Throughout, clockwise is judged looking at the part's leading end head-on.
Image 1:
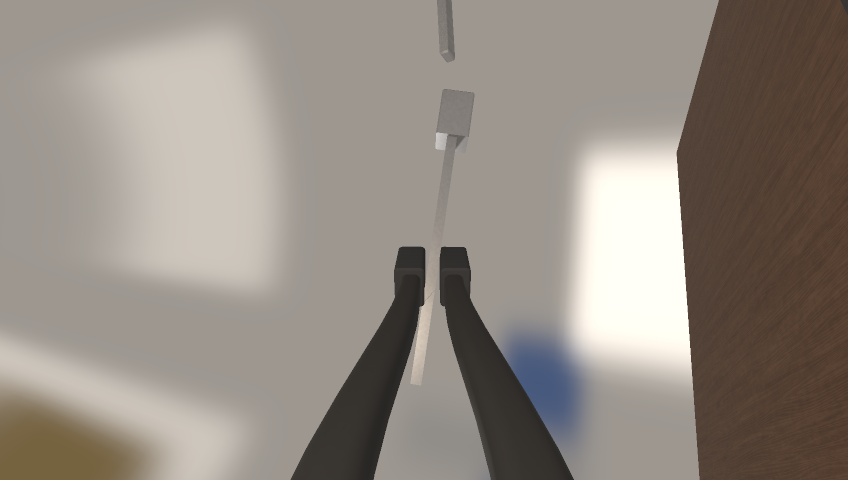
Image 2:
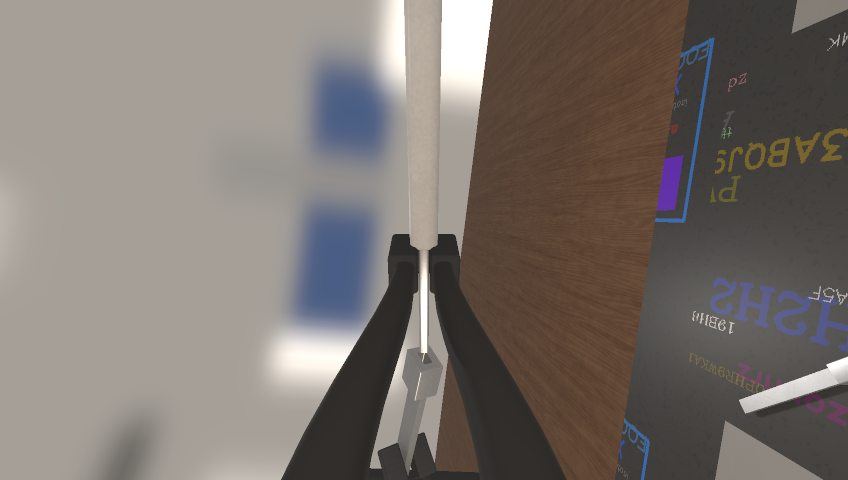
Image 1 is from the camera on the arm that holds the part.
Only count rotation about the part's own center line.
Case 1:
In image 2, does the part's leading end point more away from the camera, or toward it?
toward
